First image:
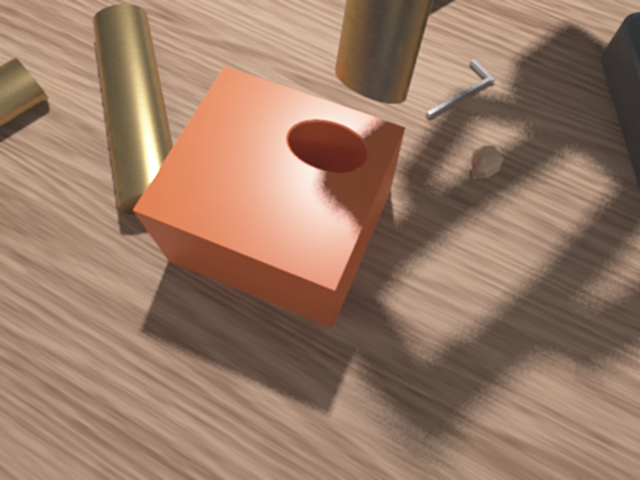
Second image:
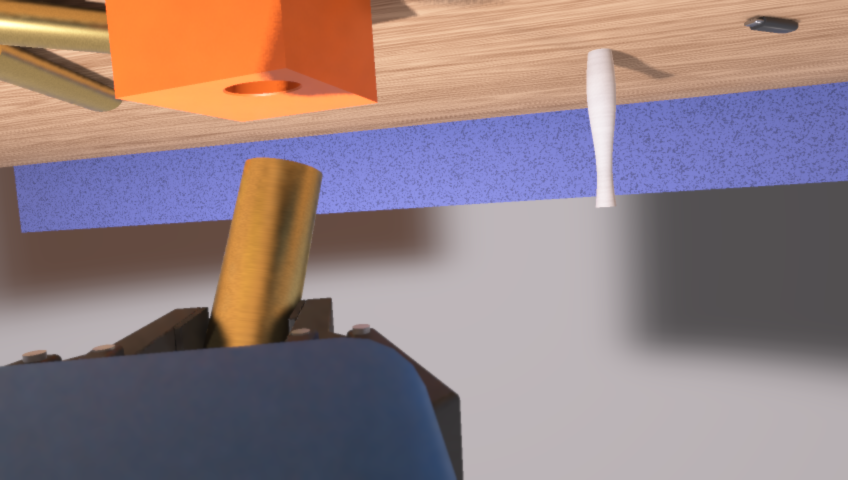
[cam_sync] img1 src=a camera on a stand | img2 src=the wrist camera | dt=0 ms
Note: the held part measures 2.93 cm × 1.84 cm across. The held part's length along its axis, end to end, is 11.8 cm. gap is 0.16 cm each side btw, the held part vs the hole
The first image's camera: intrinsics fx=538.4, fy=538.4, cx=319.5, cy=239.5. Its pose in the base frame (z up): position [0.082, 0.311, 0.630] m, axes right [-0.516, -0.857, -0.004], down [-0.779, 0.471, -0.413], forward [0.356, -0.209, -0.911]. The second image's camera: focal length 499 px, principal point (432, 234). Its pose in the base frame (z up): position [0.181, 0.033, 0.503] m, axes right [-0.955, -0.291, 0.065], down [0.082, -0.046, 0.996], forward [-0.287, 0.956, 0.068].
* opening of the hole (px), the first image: (327, 145)
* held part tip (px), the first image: (370, 83)
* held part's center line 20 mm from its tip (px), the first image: (382, 23)
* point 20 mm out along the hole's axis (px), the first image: (327, 113)
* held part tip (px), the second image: (284, 169)
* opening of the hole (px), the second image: (262, 88)
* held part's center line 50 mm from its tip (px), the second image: (258, 297)
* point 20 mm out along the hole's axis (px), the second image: (267, 139)
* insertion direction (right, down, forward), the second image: [-0.07, -1.00, -0.07]
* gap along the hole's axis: 33 mm
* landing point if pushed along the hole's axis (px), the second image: (276, 80)
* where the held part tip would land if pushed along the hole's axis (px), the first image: (363, 141)
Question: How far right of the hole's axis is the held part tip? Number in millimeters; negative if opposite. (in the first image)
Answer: 14
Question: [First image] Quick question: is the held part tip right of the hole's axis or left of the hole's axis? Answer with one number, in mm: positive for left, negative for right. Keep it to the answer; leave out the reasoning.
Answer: -14
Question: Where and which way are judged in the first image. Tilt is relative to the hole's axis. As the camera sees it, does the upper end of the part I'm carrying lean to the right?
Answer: Yes
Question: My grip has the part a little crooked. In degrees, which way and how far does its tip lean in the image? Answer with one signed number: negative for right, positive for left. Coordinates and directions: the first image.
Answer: 6°
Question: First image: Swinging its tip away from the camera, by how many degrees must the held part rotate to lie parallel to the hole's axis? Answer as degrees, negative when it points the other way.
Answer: 23
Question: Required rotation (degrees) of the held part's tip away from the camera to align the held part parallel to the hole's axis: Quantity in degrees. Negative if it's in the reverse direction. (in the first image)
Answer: 23
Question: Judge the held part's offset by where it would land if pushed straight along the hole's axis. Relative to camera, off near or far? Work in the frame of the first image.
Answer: Far
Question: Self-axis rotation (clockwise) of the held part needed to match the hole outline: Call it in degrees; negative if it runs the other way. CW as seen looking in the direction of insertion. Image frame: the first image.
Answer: -27
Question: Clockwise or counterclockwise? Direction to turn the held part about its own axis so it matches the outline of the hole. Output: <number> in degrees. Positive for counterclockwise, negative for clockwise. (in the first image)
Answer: 27
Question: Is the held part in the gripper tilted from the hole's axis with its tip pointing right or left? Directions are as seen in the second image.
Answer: right
